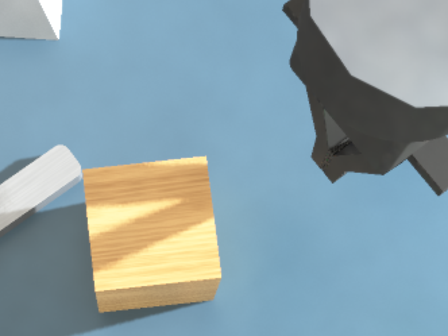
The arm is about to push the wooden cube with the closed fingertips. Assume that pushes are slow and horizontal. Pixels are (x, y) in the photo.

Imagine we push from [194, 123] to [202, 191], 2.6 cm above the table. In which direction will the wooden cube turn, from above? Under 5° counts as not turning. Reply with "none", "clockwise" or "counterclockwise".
clockwise
